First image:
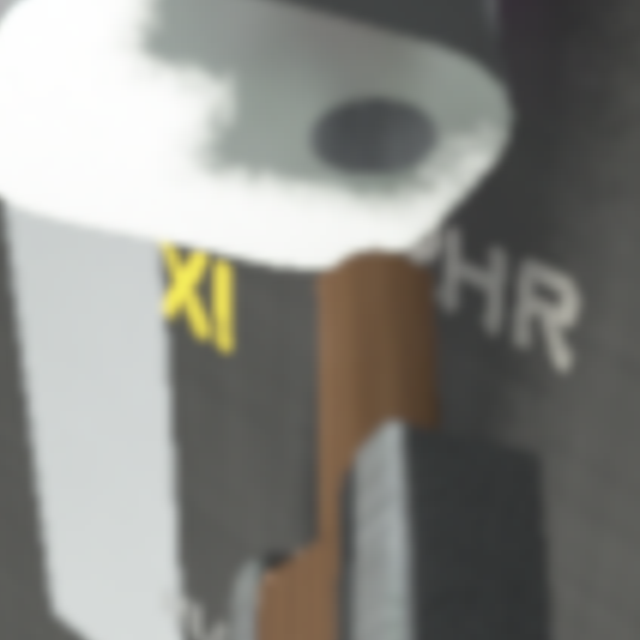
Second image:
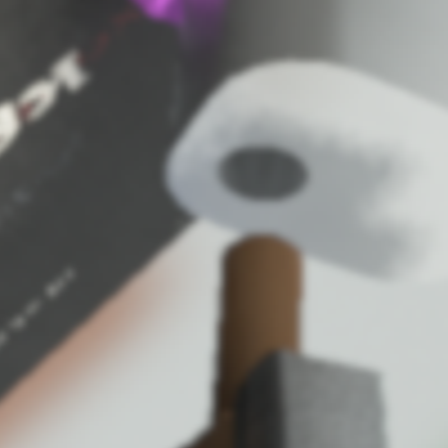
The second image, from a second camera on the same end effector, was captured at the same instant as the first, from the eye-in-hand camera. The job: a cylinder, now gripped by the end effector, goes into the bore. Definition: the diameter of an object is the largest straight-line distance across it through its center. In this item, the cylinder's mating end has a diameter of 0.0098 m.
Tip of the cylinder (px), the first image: (375, 265)
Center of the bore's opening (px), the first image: (373, 138)
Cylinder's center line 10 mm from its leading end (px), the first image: (378, 372)
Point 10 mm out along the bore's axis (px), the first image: (380, 232)
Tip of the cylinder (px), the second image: (262, 249)
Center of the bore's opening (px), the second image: (262, 174)
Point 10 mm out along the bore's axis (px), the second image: (259, 241)
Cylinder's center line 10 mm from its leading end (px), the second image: (259, 321)
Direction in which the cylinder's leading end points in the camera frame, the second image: [0.16, -0.88, 0.45]
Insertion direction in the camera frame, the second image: [0.17, -0.90, 0.41]
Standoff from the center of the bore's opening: 12.2 mm
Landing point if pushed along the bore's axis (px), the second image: (266, 166)
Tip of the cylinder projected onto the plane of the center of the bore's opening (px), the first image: (367, 149)
